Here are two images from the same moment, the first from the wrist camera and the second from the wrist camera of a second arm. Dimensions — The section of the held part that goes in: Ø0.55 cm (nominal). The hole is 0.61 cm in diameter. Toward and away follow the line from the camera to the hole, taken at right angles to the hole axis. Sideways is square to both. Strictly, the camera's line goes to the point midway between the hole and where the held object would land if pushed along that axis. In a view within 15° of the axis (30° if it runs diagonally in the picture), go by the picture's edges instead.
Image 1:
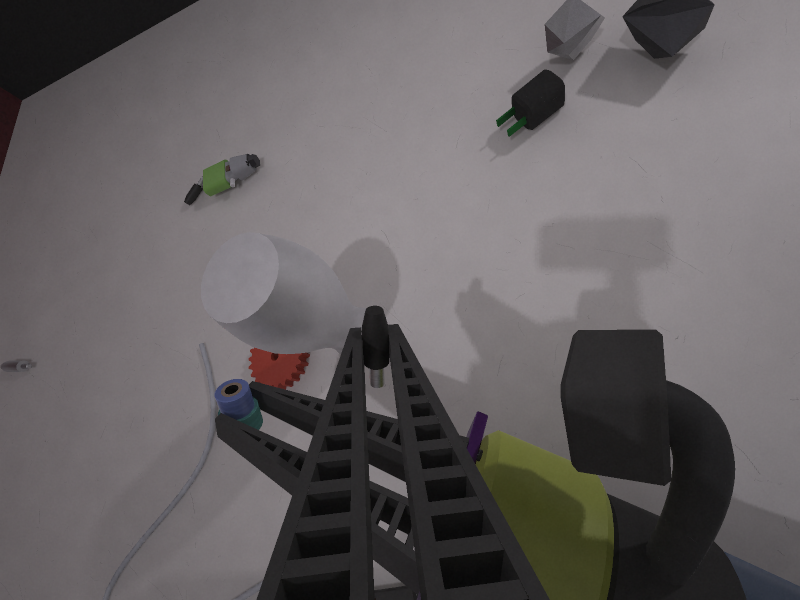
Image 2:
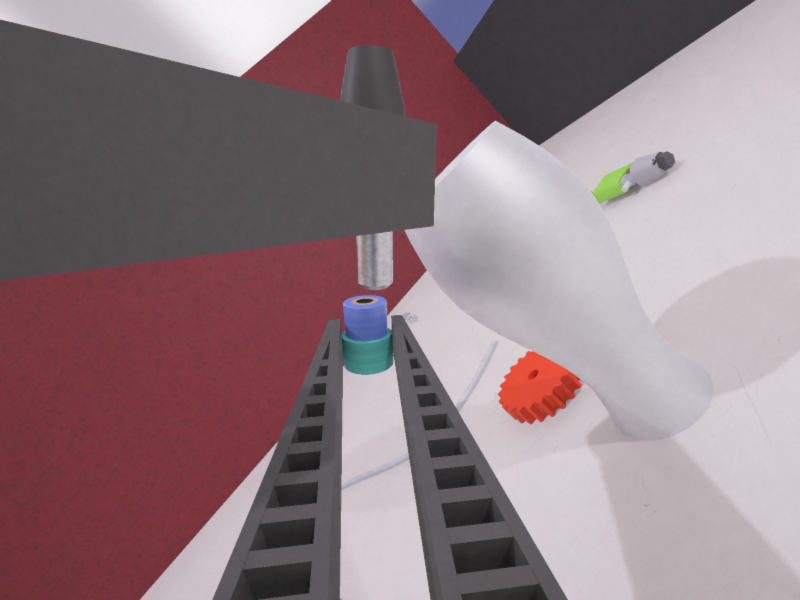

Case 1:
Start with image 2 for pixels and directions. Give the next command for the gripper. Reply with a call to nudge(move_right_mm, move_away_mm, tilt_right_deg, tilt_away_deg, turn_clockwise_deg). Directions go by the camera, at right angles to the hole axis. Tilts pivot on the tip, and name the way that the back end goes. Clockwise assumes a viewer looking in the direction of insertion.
nudge(-2.6, 74.4, -2, 1, 0)

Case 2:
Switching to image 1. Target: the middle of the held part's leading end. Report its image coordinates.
(377, 384)

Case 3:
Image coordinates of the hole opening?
(231, 389)

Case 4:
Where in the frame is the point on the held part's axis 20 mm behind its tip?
(375, 341)

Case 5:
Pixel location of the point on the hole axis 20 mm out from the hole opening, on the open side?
(219, 355)

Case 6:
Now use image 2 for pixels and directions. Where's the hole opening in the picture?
(364, 301)

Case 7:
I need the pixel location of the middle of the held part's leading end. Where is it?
(375, 286)

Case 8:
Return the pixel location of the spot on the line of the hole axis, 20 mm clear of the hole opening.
(360, 243)

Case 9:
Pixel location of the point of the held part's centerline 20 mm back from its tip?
(372, 152)

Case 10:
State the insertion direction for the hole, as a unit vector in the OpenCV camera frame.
[0.04, 0.96, 0.29]

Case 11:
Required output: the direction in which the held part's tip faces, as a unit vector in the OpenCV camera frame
[0.00, 0.95, 0.31]

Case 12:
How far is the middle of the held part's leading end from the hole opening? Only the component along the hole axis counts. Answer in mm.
24.5 mm

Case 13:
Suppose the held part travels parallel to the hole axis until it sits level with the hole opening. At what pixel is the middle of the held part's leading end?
(383, 421)

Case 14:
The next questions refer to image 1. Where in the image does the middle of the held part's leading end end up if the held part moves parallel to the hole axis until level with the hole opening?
(381, 429)

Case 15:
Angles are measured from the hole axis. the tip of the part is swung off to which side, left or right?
left

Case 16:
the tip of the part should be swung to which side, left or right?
right
